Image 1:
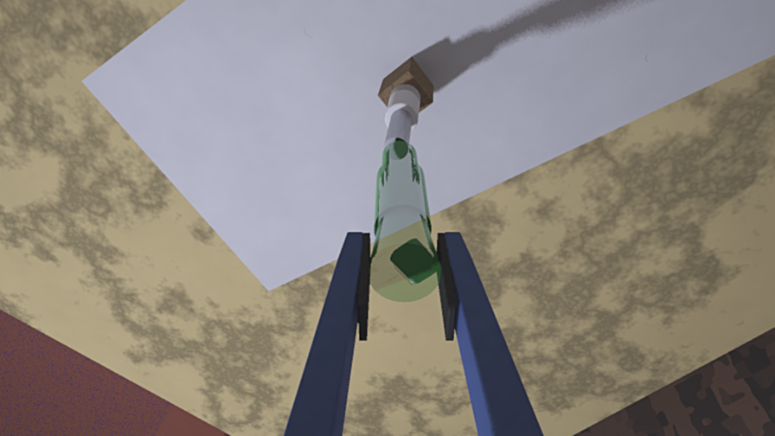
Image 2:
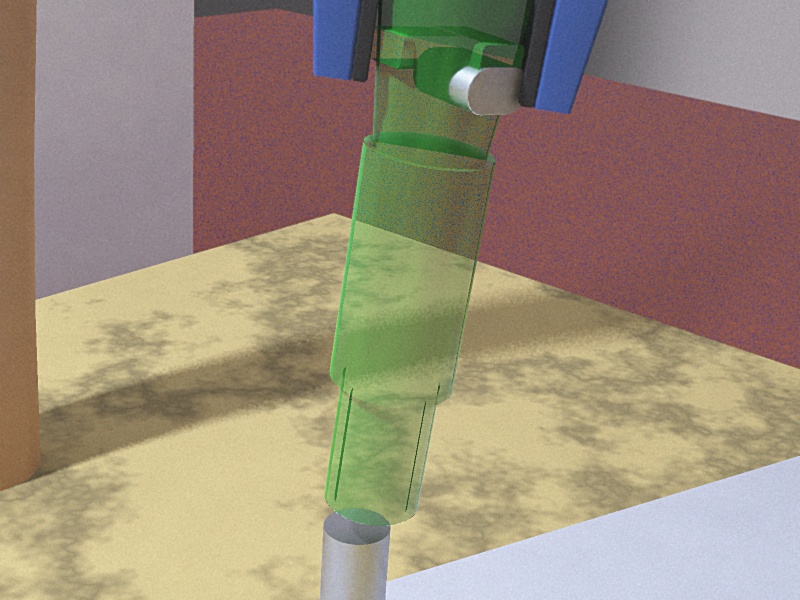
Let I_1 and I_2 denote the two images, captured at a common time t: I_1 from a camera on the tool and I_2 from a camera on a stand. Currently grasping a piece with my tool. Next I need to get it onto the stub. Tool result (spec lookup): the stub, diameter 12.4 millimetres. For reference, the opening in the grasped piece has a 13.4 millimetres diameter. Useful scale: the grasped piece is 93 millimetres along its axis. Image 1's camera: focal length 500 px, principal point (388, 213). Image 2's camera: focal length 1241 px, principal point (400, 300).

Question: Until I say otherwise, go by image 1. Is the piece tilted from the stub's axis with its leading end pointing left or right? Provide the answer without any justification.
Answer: Left
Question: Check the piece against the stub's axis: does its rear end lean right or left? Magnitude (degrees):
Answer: Right, 5°
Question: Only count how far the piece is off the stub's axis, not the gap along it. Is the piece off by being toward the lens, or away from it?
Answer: Away from the lens, 1.0 mm.
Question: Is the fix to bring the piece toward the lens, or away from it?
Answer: Toward the lens, 1.0 mm.
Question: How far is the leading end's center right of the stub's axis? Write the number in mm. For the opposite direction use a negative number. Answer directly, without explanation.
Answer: +2.4
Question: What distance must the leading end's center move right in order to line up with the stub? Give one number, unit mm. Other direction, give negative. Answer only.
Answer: -2.4
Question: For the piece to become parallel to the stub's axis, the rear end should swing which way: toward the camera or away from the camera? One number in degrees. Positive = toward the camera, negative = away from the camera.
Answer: -1
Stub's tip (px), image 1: (395, 148)
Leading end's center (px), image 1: (399, 156)
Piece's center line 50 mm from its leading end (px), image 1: (401, 208)
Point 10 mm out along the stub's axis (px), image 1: (394, 157)
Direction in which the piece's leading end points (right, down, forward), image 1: [0.00, -0.51, 0.86]
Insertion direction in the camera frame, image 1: [0.09, -0.51, 0.85]
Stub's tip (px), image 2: (356, 526)
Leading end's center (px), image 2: (370, 500)
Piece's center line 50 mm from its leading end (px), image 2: (414, 242)
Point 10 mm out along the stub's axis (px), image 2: (359, 478)
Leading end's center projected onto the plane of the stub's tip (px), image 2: (368, 530)
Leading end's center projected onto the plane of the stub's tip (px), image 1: (400, 151)
